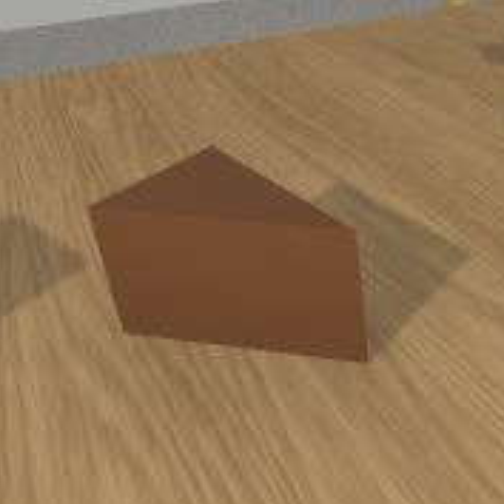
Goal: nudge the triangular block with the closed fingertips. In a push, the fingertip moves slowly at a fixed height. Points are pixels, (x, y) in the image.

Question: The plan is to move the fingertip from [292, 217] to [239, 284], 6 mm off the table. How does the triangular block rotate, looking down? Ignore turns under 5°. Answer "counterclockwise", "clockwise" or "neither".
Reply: counterclockwise
